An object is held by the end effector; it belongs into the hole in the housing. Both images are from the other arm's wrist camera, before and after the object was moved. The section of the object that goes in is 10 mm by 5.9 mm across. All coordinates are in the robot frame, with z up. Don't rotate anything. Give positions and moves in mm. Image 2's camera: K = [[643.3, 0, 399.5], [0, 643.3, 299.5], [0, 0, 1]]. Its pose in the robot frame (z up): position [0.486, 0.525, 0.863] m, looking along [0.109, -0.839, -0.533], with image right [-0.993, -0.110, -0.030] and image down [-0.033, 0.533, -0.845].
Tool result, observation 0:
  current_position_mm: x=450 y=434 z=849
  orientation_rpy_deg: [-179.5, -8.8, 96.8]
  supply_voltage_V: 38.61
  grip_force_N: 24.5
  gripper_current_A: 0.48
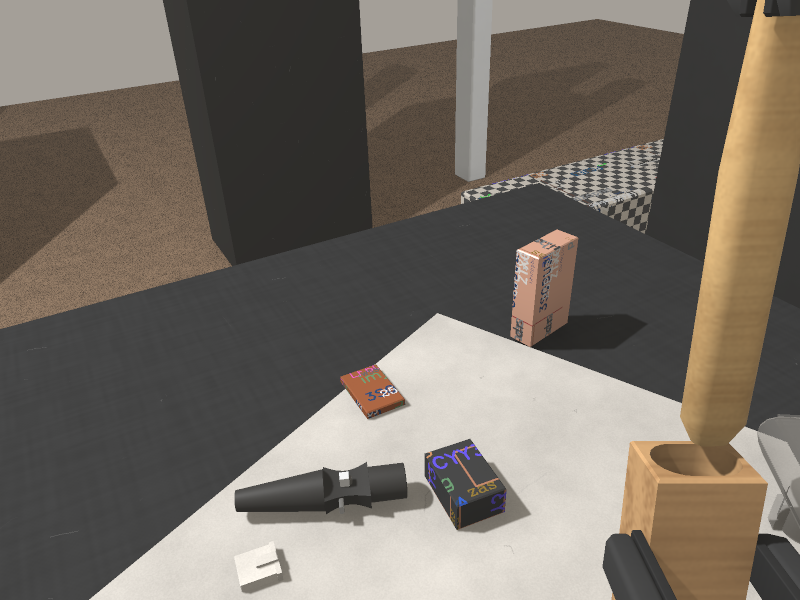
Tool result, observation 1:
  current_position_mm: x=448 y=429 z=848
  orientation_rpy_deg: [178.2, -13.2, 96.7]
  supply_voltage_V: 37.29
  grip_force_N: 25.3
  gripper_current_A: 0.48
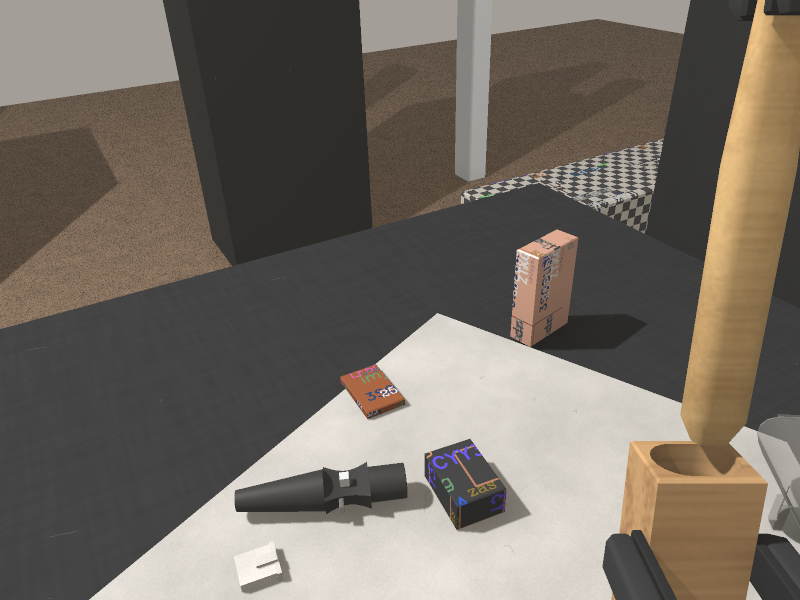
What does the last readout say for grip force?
25.3 N

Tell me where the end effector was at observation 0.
x=450 y=434 z=849

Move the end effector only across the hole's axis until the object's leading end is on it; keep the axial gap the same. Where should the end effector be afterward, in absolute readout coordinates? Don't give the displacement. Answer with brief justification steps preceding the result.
Now at x=448 y=429 z=848
Move by x=3 y=3 z=1
x: 448 + 3 = 451
y: 429 + 3 = 432
z: 848 + 1 = 849
So: x=451 y=432 z=849
